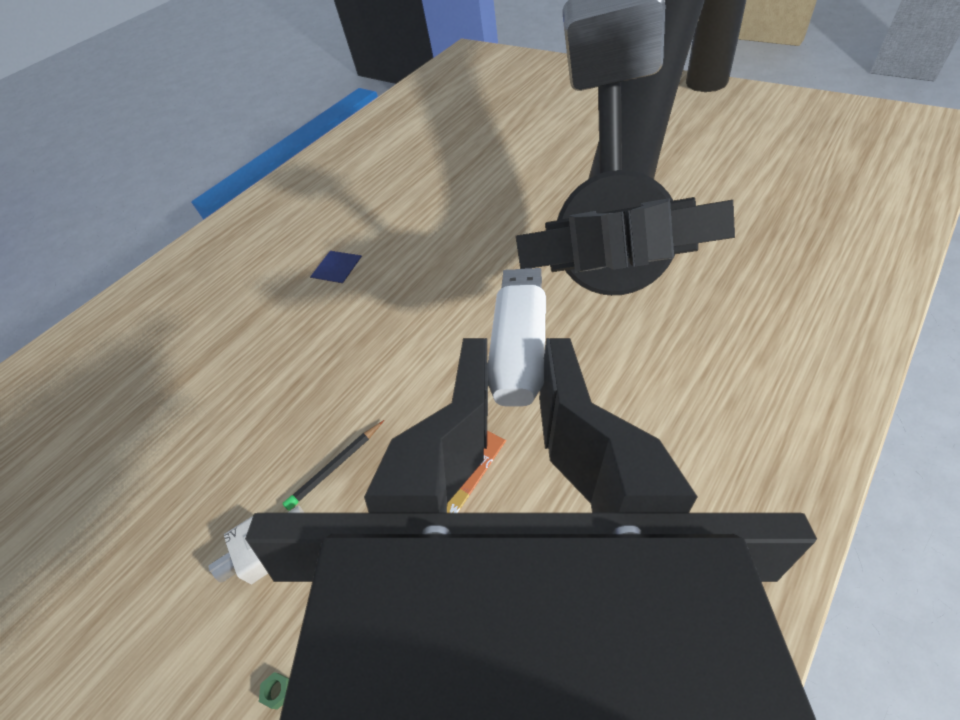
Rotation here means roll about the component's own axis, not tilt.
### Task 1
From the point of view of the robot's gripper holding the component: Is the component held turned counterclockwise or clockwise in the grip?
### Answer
Counterclockwise
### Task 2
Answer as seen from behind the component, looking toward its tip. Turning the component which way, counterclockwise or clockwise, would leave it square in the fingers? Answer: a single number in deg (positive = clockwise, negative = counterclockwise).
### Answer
8
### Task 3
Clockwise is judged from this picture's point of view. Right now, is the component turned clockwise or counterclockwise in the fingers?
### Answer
Counterclockwise
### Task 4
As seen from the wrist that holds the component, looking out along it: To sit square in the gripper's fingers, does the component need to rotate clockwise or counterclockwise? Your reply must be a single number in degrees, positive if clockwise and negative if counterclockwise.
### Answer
8
